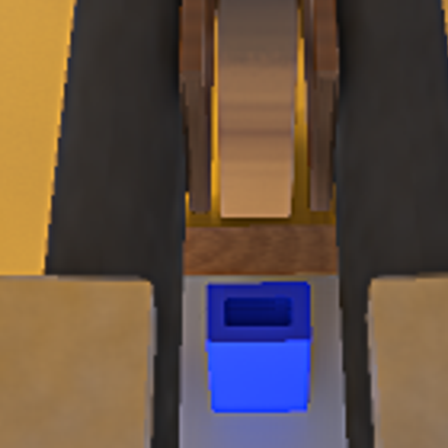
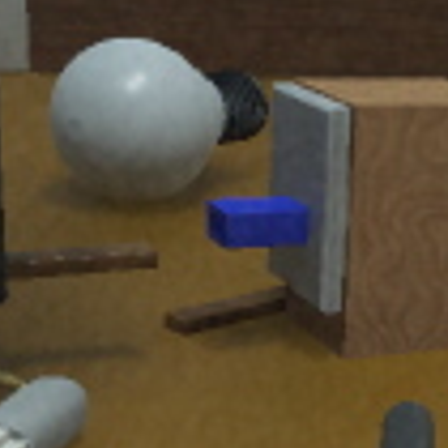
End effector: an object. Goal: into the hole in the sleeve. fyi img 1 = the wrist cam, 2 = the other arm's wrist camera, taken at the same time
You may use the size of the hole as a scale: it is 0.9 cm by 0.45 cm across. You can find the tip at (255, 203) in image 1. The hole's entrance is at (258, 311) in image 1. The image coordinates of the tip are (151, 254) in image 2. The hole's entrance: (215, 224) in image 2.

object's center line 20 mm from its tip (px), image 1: (256, 99)
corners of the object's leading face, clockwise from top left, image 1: (220, 189), (290, 189), (291, 217), (219, 217)
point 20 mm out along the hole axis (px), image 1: (257, 227)
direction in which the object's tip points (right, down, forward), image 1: [-0.02, 0.76, 0.65]
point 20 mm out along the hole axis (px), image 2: (133, 228)
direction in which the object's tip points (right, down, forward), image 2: [0.87, -0.14, 0.48]
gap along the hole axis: 15.7 mm
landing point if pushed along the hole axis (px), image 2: (215, 250)
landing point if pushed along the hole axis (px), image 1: (256, 269)
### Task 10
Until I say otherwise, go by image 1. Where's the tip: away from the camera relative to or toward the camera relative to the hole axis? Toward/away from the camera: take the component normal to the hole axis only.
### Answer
away
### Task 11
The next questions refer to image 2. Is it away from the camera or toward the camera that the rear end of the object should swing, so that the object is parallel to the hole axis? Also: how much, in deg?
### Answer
1 degree toward
